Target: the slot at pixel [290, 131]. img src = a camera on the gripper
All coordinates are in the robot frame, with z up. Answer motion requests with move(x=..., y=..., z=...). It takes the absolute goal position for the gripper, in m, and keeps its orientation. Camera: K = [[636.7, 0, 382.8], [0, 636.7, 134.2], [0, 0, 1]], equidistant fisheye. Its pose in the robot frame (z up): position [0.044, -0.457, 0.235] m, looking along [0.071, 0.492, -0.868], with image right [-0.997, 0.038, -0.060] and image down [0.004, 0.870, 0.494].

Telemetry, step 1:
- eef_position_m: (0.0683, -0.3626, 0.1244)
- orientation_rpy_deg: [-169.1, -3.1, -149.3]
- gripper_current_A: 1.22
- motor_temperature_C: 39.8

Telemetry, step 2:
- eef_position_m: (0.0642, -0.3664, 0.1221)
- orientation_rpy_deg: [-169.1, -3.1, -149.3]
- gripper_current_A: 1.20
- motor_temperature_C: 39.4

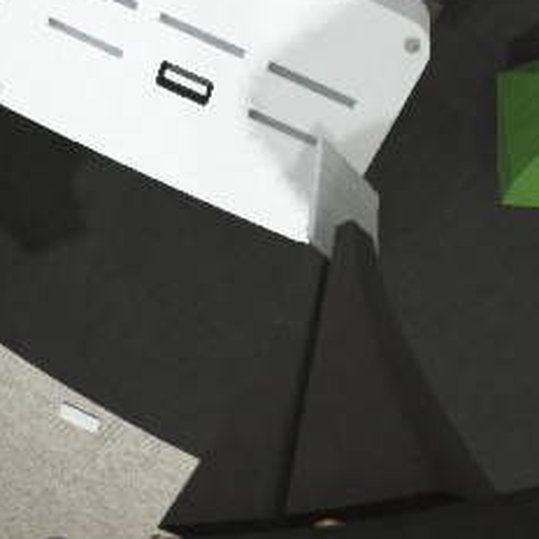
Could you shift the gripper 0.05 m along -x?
move(x=0.0142, y=-0.3664, z=0.1221)
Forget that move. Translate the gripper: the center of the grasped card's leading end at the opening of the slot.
move(x=0.0809, y=-0.3715, z=0.1120)
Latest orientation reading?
[-169.1, -3.1, -149.3]
